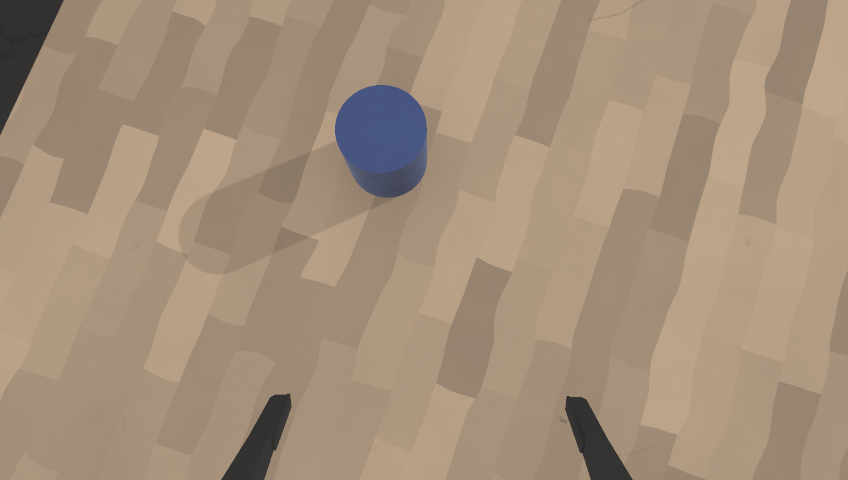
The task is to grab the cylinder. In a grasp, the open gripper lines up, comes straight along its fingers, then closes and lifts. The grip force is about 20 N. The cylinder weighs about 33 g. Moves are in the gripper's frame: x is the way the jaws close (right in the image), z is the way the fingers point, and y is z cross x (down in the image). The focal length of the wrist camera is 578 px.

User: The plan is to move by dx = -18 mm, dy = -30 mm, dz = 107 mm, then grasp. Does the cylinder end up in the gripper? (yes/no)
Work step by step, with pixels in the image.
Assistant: Open fingertips: (298, 183) and (471, 184)
Their height above the table: 12 mm
Way in: clear.
The fingers overlap it by 10 mm from their tips.
They meet a corner or a slope.
That's too steep for friction to hold.
Answer: no

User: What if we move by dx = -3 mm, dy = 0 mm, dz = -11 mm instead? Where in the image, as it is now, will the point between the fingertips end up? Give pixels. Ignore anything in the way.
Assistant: (415, 429)

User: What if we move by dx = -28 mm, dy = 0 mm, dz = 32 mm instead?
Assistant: (338, 337)

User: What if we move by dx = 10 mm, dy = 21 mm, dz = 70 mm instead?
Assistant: (453, 335)

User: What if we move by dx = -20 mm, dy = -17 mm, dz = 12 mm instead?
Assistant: (355, 320)
